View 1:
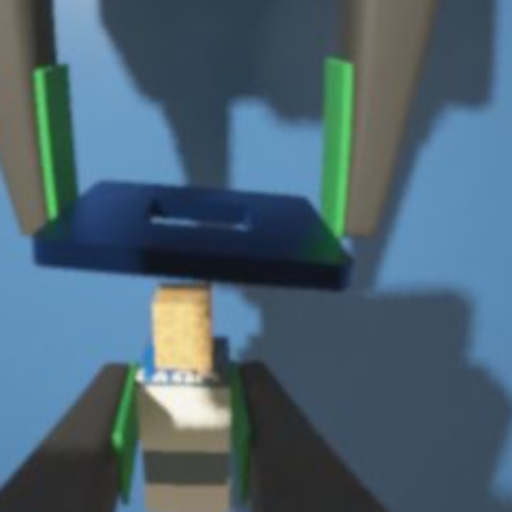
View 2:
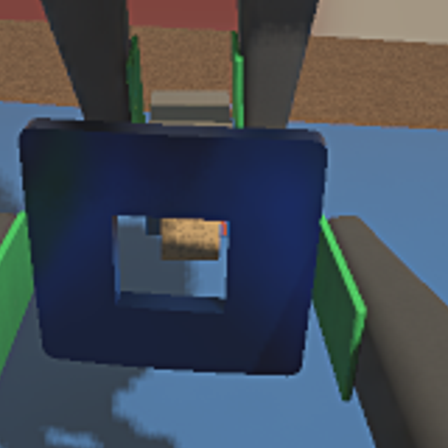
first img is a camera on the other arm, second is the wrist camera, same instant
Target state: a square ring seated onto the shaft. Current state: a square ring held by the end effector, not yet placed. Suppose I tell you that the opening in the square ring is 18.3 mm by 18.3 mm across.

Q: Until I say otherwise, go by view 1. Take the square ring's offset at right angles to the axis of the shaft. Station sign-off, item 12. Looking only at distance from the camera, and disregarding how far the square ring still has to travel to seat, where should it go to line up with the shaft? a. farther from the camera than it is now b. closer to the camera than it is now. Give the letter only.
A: a
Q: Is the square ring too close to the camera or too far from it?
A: Too close
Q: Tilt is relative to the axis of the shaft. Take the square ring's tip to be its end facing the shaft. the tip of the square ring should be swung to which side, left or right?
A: right
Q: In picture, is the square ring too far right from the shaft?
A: Yes
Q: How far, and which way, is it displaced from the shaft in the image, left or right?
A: 3 mm right
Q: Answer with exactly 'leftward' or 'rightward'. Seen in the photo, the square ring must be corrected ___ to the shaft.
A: leftward
